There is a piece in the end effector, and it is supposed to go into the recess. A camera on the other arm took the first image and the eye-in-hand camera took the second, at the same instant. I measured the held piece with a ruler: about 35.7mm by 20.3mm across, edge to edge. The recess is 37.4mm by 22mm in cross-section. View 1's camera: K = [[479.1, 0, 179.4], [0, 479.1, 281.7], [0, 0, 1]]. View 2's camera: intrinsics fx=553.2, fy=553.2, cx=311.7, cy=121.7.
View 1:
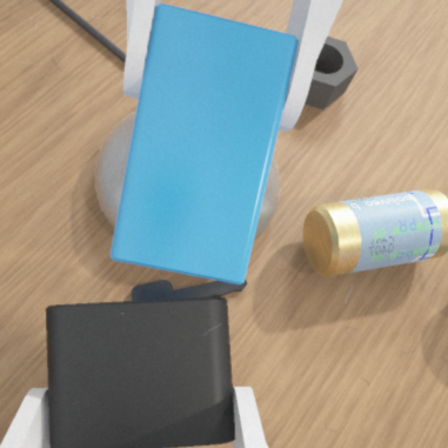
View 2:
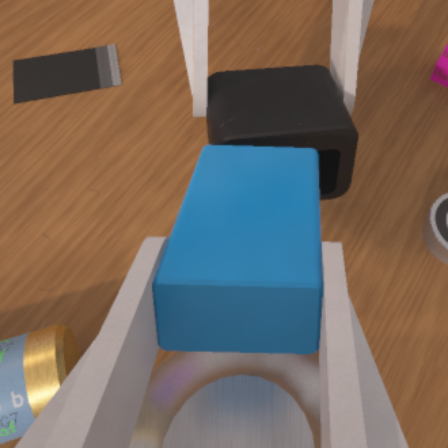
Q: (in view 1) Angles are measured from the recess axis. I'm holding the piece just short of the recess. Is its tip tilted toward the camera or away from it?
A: Away from the camera.
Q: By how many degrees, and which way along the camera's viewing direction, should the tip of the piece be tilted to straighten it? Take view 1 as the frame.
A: 14° toward the camera
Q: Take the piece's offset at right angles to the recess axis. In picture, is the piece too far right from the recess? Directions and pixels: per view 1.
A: Yes
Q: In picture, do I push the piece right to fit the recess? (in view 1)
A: No
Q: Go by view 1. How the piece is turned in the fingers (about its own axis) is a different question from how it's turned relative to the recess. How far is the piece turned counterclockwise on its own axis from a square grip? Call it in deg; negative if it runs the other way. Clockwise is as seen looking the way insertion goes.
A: 0
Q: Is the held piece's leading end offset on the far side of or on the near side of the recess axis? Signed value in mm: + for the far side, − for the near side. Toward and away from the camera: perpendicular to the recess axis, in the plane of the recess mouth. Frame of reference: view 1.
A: -11.6
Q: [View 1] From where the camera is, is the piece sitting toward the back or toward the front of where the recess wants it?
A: front
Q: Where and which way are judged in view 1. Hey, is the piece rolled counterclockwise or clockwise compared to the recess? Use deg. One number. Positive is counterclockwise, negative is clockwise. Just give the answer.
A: 0
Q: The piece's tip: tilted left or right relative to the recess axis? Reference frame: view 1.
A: left
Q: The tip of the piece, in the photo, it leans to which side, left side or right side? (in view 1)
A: left
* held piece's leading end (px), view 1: [175, 267]
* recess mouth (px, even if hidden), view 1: [139, 303]
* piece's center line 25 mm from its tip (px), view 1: [194, 177]
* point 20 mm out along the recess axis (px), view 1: [136, 237]
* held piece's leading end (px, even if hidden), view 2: [260, 173]
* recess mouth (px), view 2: [286, 177]
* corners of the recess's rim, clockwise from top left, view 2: [231, 159], [341, 148], [335, 193], [232, 205]
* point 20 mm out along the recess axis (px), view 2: [298, 221]
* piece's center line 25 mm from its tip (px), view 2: [253, 219]
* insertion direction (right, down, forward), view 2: [-0.23, -0.62, 0.75]
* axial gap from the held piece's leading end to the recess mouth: 8.9 mm
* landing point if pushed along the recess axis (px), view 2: [256, 155]
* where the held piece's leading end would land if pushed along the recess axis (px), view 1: [177, 299]
